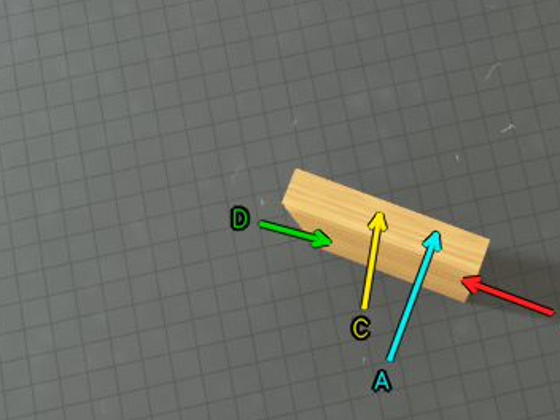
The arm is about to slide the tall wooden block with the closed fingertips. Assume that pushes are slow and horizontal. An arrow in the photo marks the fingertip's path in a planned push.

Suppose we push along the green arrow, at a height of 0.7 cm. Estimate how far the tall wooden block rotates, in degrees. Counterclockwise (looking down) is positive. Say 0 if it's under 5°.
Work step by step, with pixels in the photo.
The push goes from (261, 223) to (327, 241).
In the photo, it goes mostly right.
The center of mass is at (390, 243). Projected to the push's height, it's at (394, 259).
The push's line passes through the center of mass.
Pushing right, through the center of mass, slides it with almost no turn.
Answer: 0
